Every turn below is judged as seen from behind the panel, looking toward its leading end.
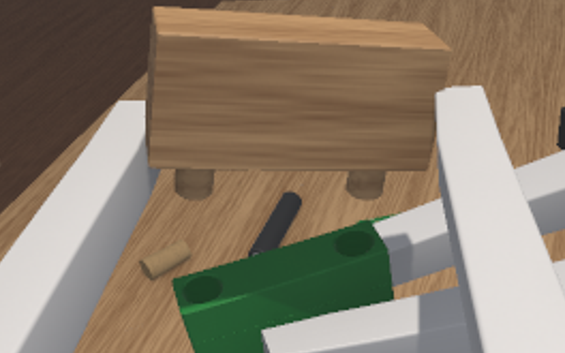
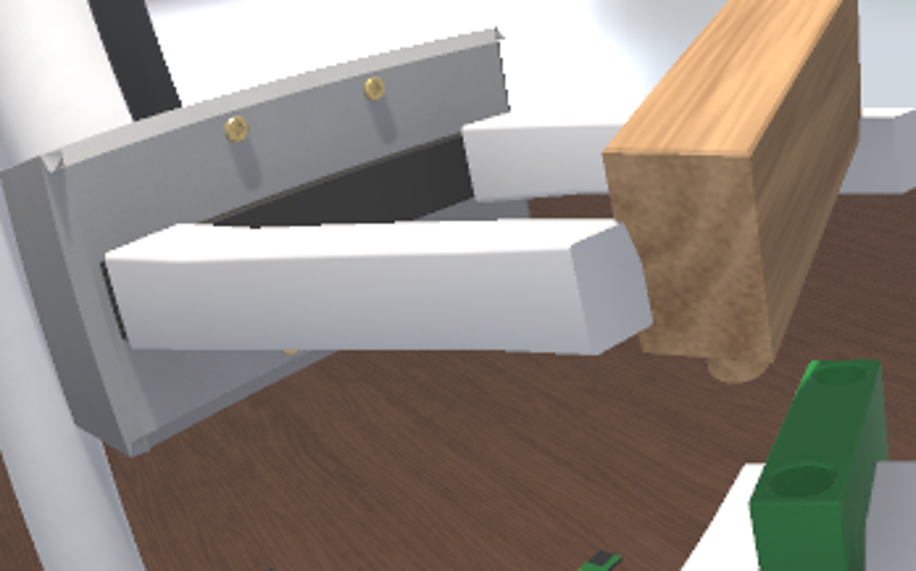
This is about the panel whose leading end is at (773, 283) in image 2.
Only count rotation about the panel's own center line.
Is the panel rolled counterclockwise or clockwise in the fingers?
Counterclockwise
